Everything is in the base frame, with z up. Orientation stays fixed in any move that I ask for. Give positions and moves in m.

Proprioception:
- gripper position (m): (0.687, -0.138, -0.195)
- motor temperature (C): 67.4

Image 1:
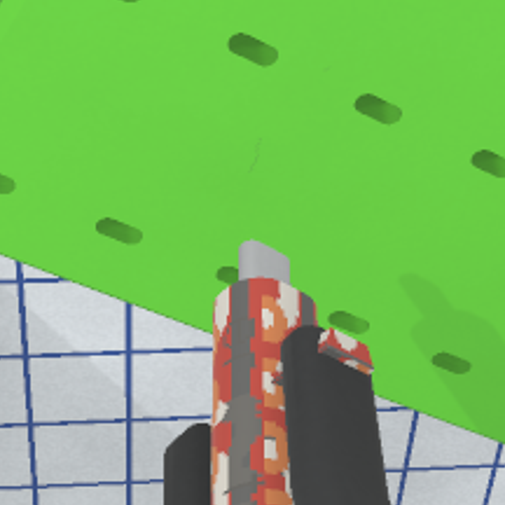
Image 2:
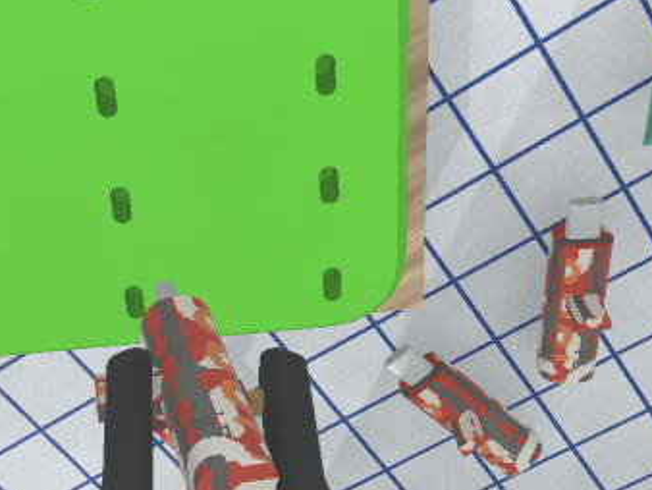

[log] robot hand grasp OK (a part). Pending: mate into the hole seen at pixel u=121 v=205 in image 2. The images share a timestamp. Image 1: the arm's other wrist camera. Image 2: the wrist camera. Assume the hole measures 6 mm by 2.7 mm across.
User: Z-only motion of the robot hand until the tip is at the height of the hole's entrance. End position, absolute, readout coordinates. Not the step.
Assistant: (0.687, -0.138, -0.221)
